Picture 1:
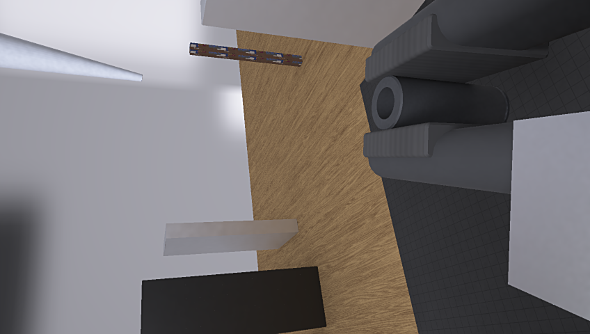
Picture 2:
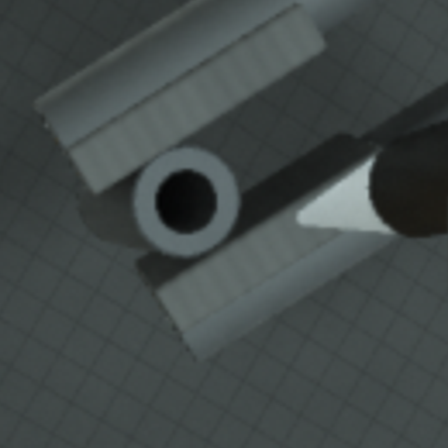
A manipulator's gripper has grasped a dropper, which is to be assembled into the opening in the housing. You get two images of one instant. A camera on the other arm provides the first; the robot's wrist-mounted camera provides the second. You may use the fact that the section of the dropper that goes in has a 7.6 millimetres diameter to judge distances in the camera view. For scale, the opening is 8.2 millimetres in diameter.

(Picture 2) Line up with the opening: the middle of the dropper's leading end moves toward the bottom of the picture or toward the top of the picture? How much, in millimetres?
up, 0.2 mm
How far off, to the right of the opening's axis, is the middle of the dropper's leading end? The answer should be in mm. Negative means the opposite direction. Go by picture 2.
-3.7
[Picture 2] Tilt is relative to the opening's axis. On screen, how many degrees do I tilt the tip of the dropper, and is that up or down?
6°, up
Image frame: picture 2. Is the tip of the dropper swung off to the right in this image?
Yes.
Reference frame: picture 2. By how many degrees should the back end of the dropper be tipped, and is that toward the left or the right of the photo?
2°, toward the right.
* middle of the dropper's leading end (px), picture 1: (142, 78)
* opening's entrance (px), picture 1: (385, 103)
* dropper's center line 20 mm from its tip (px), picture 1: (32, 56)
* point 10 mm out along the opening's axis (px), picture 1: (349, 100)
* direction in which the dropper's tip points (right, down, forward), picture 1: [0.93, 0.13, 0.35]
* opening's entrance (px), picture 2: (186, 201)
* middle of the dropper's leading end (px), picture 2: (304, 217)
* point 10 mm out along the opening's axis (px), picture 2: (207, 203)
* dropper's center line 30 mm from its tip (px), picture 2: (407, 188)
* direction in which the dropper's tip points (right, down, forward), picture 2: [-0.18, -0.02, 0.98]
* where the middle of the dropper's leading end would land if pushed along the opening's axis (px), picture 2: (157, 203)
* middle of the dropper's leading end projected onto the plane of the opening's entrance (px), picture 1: (378, 97)
